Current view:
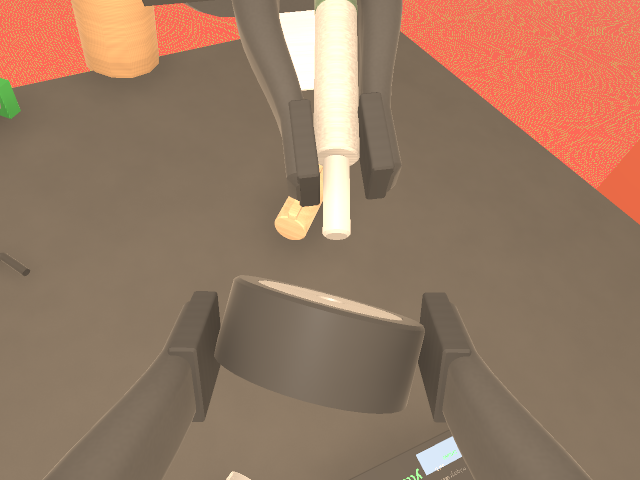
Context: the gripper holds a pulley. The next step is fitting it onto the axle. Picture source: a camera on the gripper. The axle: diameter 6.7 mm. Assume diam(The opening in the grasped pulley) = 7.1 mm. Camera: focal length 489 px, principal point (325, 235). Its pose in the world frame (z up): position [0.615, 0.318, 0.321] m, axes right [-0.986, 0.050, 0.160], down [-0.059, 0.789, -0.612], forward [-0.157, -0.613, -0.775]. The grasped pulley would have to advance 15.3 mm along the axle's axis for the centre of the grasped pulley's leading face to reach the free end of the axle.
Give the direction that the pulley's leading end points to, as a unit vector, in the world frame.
[-0.20, -0.78, 0.59]
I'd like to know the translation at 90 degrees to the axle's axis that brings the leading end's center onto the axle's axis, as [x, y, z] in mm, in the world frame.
[-1.5, 0.0, 0.1]
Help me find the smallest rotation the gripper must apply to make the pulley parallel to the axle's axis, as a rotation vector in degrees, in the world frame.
[18, 4, 11]
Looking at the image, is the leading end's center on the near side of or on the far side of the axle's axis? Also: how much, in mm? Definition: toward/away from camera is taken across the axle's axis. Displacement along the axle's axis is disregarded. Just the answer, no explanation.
0.1 mm to the near side
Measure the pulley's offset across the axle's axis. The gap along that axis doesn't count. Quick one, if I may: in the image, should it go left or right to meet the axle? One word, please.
right
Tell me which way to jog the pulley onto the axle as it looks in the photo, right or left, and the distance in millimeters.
Right, 1.5 millimeters
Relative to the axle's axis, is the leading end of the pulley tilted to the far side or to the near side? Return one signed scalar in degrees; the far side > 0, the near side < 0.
-15.4
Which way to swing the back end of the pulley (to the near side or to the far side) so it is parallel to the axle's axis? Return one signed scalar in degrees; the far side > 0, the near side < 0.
-15.4
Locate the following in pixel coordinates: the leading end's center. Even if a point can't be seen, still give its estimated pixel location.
(330, 299)
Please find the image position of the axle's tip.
(336, 236)
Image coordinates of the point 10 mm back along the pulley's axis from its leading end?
(319, 341)
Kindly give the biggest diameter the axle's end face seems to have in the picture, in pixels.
22
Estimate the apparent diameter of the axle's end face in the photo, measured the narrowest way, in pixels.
7
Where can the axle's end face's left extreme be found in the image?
(325, 236)
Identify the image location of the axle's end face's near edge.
(336, 232)
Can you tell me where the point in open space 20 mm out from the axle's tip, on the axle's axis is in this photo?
(336, 319)
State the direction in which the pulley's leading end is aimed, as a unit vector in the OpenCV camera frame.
[0.26, -0.97, 0.06]
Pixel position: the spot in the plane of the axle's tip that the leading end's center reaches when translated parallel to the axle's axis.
(330, 236)
